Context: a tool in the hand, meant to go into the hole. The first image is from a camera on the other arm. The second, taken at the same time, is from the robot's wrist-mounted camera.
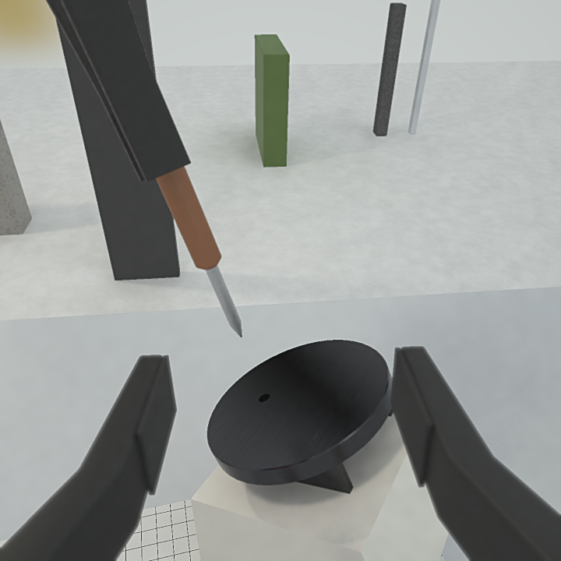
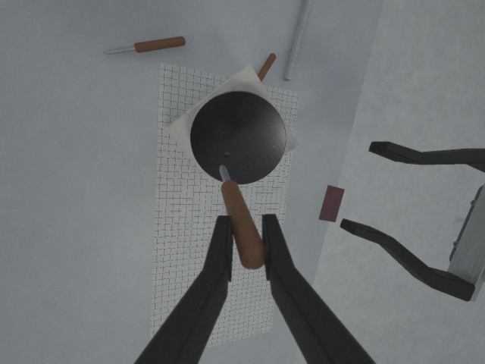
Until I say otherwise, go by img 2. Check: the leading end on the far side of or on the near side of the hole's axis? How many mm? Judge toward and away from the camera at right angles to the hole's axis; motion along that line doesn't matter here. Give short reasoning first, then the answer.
Img 2: leading end at (221, 165), hole at (226, 155)
Img 1: leading end at (241, 337), hole at (264, 397)
Let g be the gap along the axis, d the offset away from img 2's camera, and s the offset to the right in img 2
s ≈ -2.6 mm
In img 2 it looks 7.5 mm out along the axis: 0.35 g + 0.94 d + 0.02 s = 7.5
In img 1 it looks 24.5 mm out along the axis: 0.86 g + 0.07 d - 0.51 s = 24.5
Solving: g = 27.1 mm, d = -2.1 mm
=> near side, 2.1 mm
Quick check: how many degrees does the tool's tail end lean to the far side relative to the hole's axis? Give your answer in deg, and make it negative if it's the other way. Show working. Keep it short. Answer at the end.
Leading end at (221, 165)
50 mm back along its center line: (234, 201)
If it were straight, that would be at (213, 204)
The difference has a component of 5.3 px to the near side
At about 1.71 px/mm, that's 5.3 / 1.71 = 3.1 mm
Its tail end leans asin(3.1 / 50) = 4° that way, so its leading end points to the far side
=> -4
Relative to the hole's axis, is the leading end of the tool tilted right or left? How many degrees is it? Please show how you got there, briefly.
Leading end at (221, 165)
50 mm back along its center line: (234, 201)
If it were straight, that would be at (213, 204)
The difference has a component of 19.7 px right
At about 2.01 px/mm, that's 19.7 / 2.01 = 9.8 mm
Its tail end leans asin(9.8 / 50) = 11° that way, so its leading end points left
=> left, 11°
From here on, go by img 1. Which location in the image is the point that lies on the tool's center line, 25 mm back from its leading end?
(218, 284)
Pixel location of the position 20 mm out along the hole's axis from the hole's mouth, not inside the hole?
(244, 357)
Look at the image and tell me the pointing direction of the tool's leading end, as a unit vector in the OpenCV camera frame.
[0.29, 0.81, 0.51]
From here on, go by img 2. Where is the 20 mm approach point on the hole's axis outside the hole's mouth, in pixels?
(225, 164)
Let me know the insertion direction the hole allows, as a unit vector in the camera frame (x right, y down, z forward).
[0.00, -0.45, 0.89]
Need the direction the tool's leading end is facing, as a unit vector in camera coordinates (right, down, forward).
[-0.21, -0.42, 0.88]
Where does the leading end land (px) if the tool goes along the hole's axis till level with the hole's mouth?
(224, 151)
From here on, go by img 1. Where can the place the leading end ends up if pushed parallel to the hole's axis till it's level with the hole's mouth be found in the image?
(268, 392)
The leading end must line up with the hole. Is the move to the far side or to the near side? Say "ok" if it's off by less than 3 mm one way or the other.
ok
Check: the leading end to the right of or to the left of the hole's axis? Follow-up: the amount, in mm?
right, 2.5 mm
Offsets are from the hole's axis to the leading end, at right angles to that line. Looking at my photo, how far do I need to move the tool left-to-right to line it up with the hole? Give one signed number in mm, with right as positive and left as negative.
-2.5 mm
